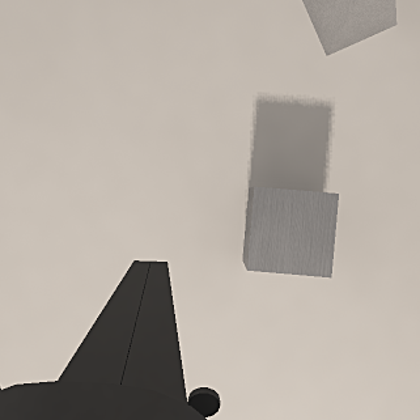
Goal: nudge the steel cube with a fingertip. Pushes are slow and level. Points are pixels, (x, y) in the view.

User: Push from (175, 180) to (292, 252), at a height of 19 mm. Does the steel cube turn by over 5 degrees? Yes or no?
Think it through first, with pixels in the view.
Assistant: In the view, it goes mostly right.
The center of mass is at (287, 229).
The push's line passes below the center of mass.
Pushing right, below the center of mass, turns it counterclockwise.
Answer: Yes
